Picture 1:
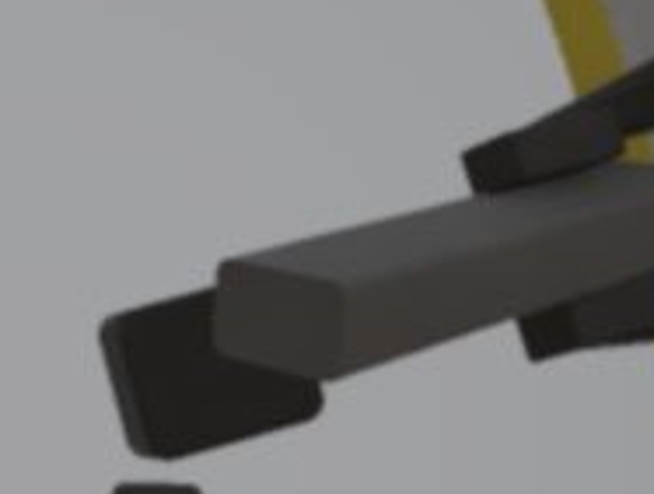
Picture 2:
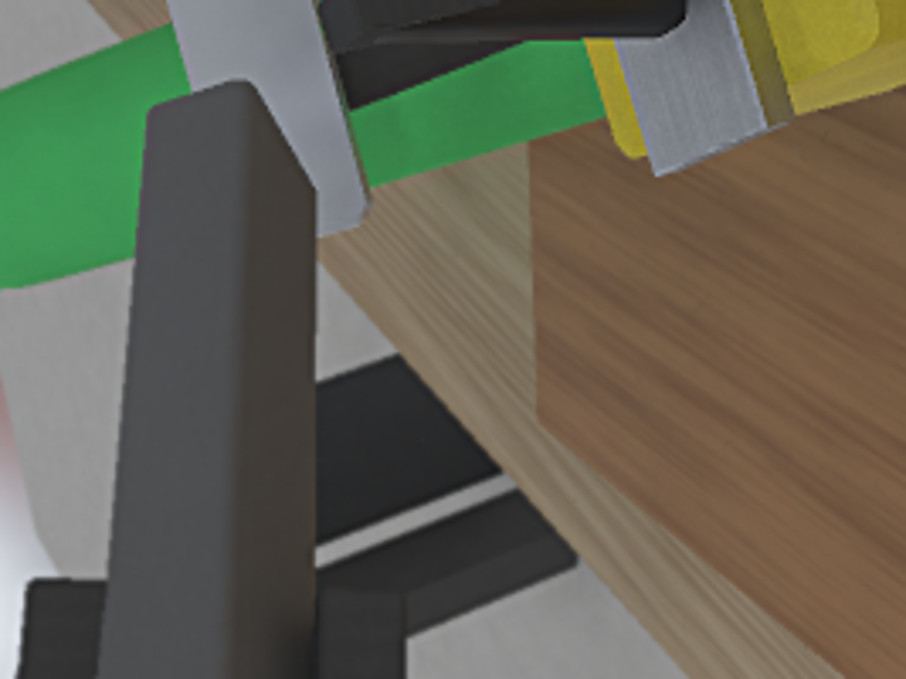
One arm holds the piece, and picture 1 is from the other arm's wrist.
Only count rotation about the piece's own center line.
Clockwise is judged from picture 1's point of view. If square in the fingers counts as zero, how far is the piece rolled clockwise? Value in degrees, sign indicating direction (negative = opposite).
26.8

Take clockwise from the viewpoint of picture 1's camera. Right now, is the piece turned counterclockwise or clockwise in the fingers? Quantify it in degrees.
clockwise, 26.8 degrees

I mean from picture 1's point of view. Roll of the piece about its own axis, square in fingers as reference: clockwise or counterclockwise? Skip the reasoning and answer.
clockwise
